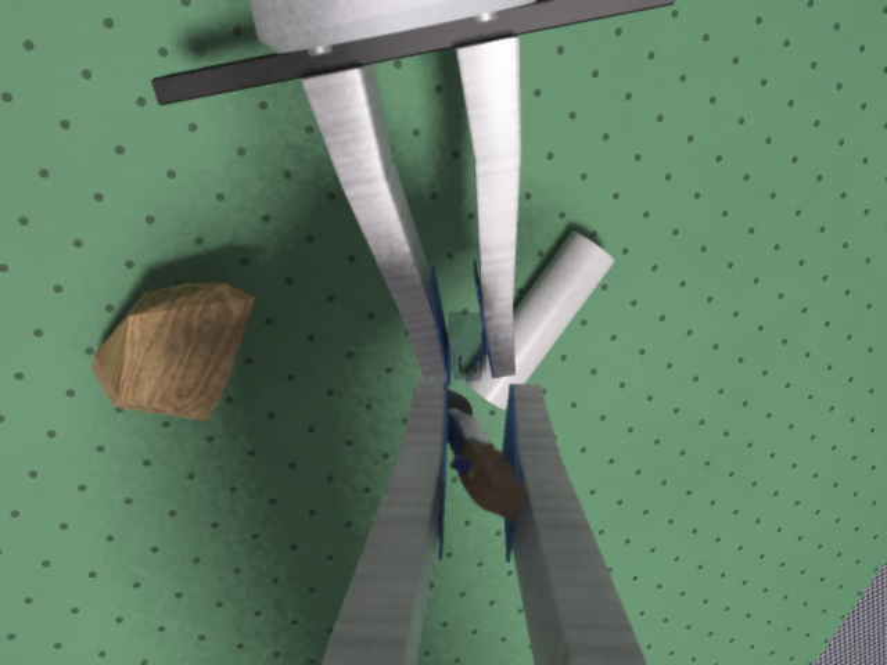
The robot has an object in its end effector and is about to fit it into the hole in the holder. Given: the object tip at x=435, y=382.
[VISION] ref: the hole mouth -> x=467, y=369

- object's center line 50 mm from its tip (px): x=494, y=485
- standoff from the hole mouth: 5.6 mm
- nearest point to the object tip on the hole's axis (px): x=468, y=377
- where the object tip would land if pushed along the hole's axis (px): x=435, y=374
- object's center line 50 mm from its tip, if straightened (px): x=429, y=489
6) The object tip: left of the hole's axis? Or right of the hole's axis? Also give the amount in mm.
left, 7.6 mm
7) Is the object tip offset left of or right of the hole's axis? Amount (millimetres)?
left, 7.6 mm
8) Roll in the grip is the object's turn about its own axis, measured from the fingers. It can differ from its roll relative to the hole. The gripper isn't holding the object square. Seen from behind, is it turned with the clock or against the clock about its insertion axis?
It's turned with the clock.
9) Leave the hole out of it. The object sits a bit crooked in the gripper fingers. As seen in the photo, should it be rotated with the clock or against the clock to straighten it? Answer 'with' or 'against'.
against
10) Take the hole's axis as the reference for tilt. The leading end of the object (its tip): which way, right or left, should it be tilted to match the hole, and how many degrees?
Right, 12°
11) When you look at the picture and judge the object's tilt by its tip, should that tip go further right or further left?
The tip should go further right.
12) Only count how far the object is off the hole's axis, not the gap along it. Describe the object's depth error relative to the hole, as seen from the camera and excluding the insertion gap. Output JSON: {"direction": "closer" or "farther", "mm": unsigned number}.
{"direction": "farther", "mm": 1.2}
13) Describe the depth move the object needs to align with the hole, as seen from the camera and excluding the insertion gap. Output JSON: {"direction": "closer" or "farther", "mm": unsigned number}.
{"direction": "closer", "mm": 1.2}
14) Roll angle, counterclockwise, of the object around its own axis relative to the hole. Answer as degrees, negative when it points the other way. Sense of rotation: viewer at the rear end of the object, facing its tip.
-26
